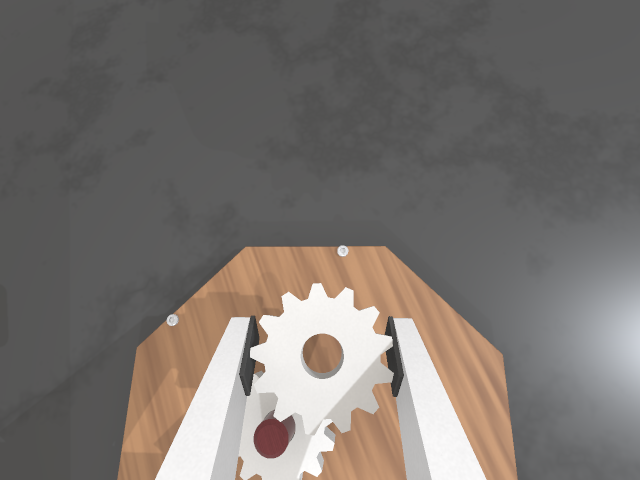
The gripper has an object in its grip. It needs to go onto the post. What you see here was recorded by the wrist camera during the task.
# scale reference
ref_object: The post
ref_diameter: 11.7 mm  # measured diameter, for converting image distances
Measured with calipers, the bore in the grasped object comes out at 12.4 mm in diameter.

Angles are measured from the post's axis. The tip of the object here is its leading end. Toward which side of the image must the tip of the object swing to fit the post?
Right
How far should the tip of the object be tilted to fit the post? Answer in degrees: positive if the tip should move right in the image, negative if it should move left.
+4°
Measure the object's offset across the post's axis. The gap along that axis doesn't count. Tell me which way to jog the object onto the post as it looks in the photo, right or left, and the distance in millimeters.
Left, 17.5 millimeters
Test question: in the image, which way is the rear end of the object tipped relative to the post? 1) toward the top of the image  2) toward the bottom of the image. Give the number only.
2
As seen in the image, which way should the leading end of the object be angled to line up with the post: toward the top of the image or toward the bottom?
bottom
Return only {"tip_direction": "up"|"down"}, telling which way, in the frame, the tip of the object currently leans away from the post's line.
{"tip_direction": "up"}
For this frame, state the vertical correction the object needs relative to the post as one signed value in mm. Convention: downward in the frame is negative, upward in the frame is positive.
-27.4 mm
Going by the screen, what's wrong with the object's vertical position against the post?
It's high
